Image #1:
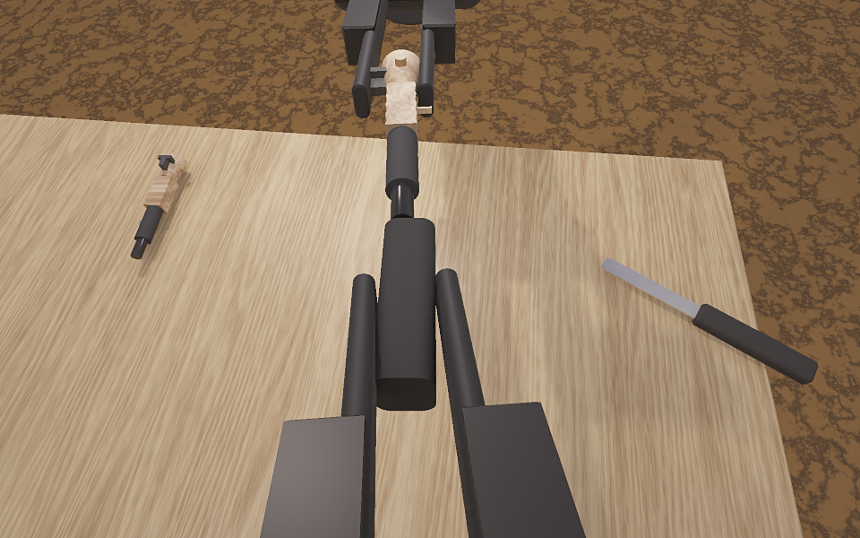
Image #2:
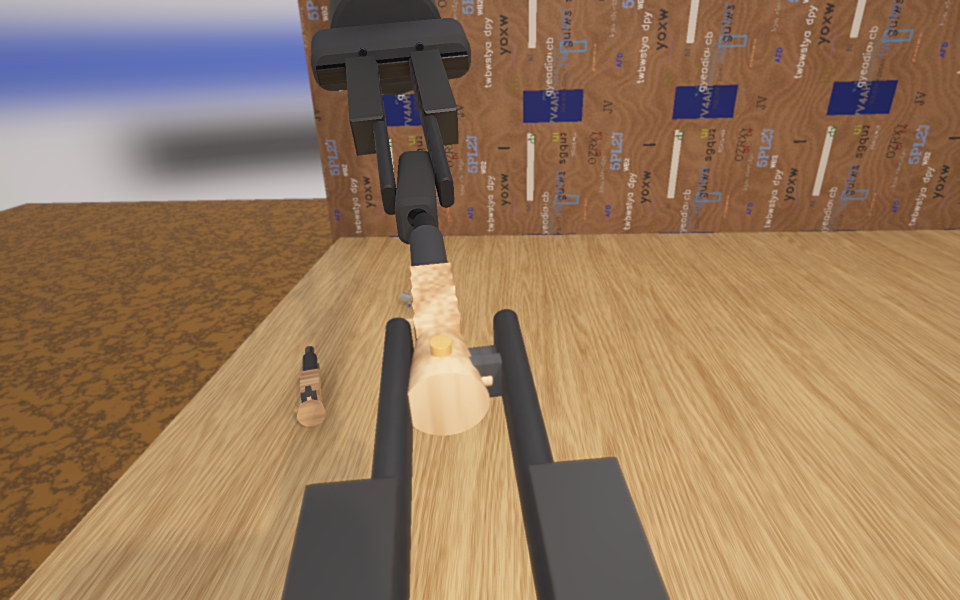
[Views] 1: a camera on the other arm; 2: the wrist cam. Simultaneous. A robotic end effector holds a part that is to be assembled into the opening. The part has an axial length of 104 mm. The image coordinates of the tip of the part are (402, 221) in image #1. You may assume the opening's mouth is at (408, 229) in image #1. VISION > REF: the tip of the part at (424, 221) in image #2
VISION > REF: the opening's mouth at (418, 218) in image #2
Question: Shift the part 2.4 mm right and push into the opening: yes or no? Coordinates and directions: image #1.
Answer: No. Tilt the part's back end 2° right, pivoting on its leading end. Then make that move, and slide it straight in.
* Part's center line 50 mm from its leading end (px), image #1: (402, 136)
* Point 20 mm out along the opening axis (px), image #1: (410, 191)
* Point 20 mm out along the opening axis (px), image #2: (418, 240)
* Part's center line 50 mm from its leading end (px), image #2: (432, 286)
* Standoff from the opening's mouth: 3.9 mm
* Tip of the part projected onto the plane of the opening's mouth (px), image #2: (424, 217)
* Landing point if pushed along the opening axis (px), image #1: (401, 229)
